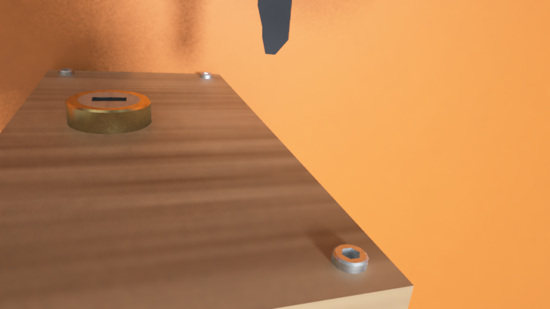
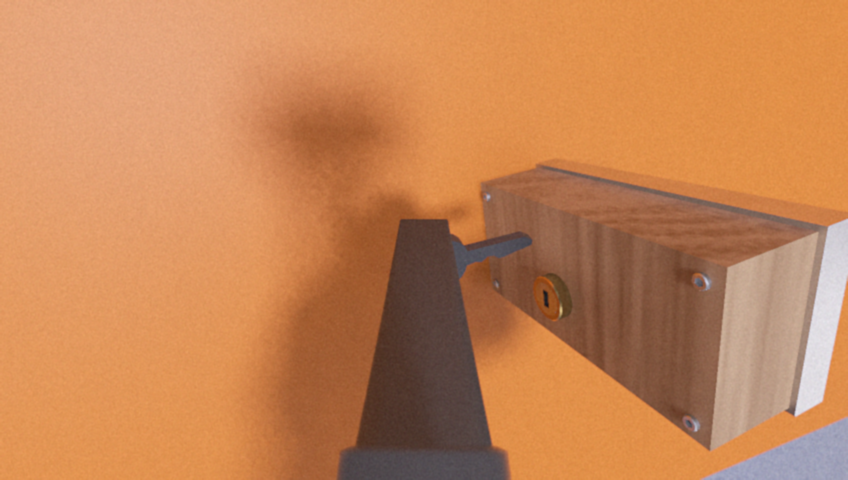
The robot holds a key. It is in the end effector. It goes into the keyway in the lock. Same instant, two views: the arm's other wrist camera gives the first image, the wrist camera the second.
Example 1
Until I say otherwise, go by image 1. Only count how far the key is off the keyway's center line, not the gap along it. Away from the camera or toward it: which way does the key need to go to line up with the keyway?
away
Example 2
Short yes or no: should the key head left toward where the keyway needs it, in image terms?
Yes
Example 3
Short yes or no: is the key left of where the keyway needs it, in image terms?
No
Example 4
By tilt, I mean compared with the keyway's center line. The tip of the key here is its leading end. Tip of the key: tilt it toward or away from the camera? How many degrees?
Away, 4°
